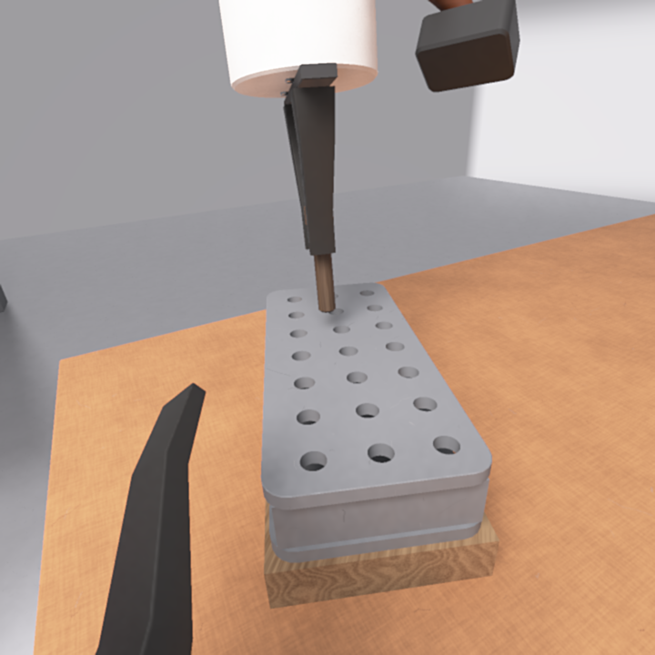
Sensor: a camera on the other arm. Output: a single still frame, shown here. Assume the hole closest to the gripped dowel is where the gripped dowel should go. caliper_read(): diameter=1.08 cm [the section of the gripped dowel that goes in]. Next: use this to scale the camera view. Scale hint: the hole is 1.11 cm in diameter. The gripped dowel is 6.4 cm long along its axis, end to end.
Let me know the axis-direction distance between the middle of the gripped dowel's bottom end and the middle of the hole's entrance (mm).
14
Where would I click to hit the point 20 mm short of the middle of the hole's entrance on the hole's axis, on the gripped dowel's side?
[340, 300]
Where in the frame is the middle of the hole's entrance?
[341, 329]
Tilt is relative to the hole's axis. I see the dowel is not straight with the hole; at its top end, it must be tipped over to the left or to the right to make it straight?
It must be tipped to the right.
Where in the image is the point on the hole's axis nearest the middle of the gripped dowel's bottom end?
[340, 309]
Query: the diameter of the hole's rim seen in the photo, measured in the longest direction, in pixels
17
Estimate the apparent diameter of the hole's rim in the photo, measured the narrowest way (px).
8
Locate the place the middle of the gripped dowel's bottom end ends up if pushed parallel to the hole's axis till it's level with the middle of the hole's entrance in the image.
[328, 331]
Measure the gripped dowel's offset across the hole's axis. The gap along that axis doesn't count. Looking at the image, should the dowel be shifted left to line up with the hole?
No
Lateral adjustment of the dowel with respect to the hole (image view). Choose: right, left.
Right
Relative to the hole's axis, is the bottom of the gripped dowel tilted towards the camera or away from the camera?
towards
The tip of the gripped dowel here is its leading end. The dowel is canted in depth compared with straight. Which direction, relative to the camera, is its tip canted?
Toward the camera
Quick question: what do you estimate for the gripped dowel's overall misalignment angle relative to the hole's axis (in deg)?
7
